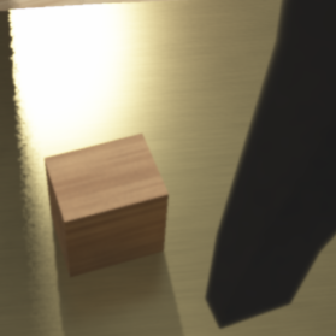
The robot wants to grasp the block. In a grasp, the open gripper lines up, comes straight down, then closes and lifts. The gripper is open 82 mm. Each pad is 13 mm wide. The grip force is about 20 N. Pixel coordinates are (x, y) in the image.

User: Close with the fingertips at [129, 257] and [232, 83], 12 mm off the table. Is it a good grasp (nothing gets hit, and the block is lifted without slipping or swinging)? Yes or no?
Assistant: No
